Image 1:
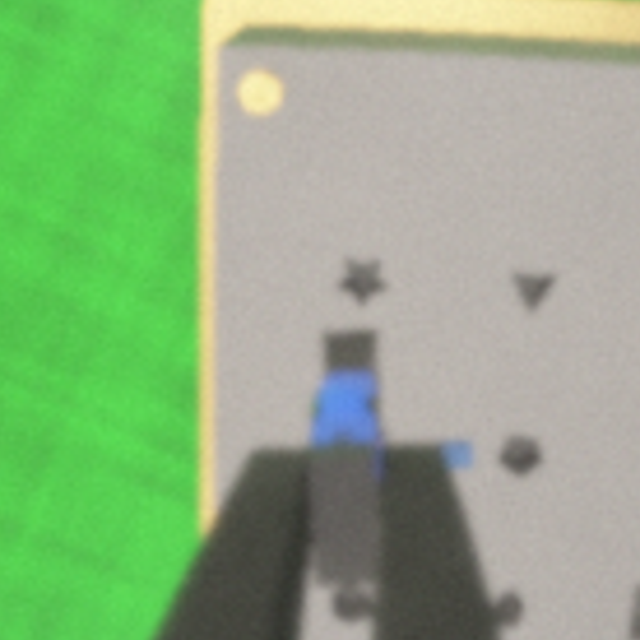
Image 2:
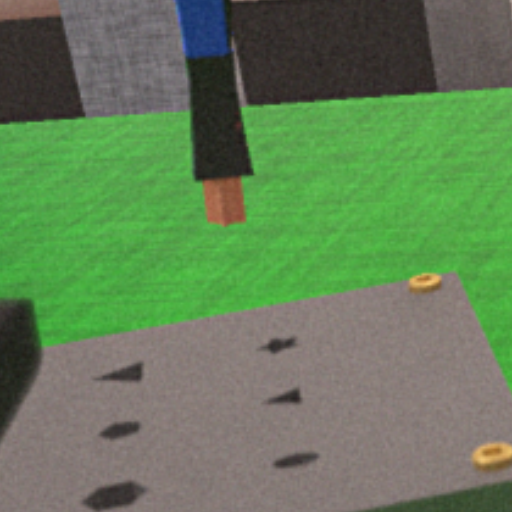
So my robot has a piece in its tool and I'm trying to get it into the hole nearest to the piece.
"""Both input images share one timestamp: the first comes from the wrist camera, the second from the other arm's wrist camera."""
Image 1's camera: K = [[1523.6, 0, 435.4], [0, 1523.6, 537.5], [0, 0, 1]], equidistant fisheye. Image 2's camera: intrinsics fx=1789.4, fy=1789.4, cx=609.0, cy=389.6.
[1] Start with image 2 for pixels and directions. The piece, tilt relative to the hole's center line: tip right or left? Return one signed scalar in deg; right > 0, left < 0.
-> -5
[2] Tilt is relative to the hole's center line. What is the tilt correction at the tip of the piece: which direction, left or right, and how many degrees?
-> Right, 5°
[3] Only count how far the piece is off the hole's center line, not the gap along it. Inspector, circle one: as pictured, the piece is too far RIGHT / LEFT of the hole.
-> Left
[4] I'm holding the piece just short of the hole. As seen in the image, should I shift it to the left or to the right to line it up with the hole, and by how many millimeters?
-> To the right, 3.5 mm
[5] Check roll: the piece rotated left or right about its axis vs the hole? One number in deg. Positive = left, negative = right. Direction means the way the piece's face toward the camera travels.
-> -5
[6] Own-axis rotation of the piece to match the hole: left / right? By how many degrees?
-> 5 degrees left
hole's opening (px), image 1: (362, 280)
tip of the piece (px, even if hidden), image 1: (351, 353)
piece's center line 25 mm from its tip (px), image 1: (349, 407)
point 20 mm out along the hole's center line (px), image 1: (358, 324)
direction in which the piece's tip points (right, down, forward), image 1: [-0.05, -0.32, 0.95]
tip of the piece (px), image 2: (228, 221)
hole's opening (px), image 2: (279, 345)
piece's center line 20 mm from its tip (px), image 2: (211, 81)
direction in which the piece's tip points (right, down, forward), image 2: [0.03, 0.92, 0.39]
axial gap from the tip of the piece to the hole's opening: 19.4 mm
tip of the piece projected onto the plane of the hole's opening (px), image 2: (255, 348)
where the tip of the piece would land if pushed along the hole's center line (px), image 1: (356, 308)
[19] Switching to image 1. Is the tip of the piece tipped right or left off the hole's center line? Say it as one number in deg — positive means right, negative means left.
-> -1
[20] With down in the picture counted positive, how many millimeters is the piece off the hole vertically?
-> 3.5 mm
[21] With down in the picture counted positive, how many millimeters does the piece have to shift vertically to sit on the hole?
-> -3.5 mm
